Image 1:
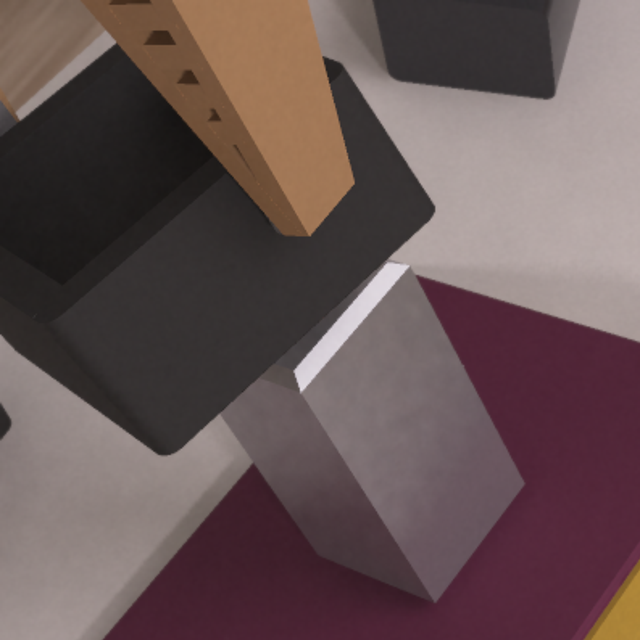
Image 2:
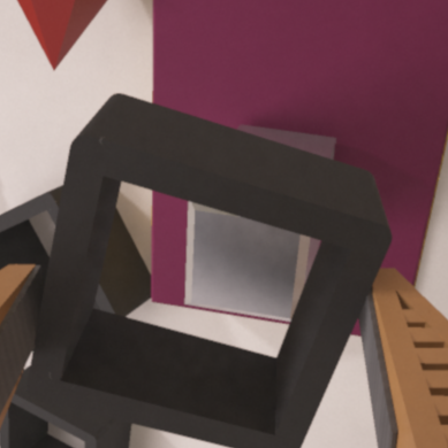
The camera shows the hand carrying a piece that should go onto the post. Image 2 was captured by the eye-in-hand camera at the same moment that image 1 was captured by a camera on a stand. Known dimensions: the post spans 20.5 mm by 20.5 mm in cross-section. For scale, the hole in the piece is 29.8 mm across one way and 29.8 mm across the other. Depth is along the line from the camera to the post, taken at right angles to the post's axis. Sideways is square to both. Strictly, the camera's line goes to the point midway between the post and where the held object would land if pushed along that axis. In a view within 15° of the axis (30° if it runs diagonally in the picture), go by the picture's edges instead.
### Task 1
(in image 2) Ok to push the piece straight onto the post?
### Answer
Not yet. Swing the piece's rear end 7.7° to the left and 3.9° further from the camera, pivoting on its leading end. Turn it 12.3° anticlockwise, as seen from its rear end. Shift the piece 6 mm to the right and 6 mm further from the camera. Then push it straight on.

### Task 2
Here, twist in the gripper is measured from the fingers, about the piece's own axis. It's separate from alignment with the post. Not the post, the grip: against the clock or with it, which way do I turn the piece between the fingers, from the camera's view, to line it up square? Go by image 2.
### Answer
against

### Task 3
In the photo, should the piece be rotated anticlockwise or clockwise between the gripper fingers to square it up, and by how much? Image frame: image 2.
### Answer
It should be rotated 17.5° anticlockwise between the fingers.

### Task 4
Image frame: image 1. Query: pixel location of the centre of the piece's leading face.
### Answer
(220, 281)

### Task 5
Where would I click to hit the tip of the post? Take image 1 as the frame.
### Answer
(286, 297)

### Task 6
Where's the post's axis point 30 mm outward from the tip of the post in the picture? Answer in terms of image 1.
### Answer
(165, 99)

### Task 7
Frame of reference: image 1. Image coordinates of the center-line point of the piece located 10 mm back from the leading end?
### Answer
(167, 213)

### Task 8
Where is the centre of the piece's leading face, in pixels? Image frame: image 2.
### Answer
(211, 252)

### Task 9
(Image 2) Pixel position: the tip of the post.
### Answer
(243, 266)

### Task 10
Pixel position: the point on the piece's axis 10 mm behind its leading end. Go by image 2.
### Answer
(204, 284)

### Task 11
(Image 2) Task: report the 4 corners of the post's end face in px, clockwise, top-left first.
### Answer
(194, 210), (301, 226), (290, 318), (191, 302)

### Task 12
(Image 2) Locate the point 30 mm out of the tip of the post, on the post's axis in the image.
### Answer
(198, 368)

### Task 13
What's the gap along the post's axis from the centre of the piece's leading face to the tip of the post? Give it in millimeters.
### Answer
11 mm

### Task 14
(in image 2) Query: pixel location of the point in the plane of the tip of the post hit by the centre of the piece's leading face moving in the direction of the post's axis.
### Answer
(227, 221)

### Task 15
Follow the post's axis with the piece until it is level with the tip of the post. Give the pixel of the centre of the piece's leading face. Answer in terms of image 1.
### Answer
(265, 350)
